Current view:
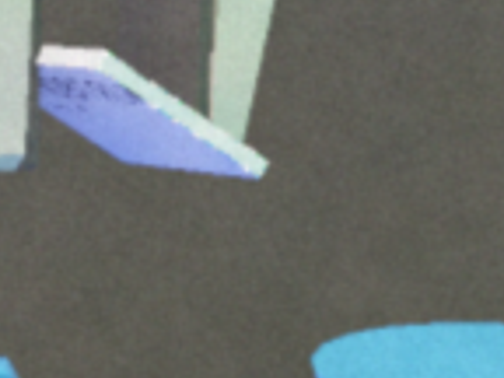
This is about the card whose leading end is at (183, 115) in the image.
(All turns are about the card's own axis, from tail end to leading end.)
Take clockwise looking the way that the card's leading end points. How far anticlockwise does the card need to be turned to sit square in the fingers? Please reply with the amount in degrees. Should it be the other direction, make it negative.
-31

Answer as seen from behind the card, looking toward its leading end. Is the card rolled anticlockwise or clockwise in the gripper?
Anticlockwise

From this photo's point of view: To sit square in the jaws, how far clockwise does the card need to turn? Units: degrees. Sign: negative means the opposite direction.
-31

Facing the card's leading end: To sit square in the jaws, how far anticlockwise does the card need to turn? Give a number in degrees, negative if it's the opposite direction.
+31
